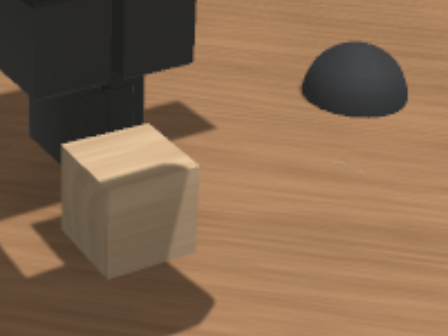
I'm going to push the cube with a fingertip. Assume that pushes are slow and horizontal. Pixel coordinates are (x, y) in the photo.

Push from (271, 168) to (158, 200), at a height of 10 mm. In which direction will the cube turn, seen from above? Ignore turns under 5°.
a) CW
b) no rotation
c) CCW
b
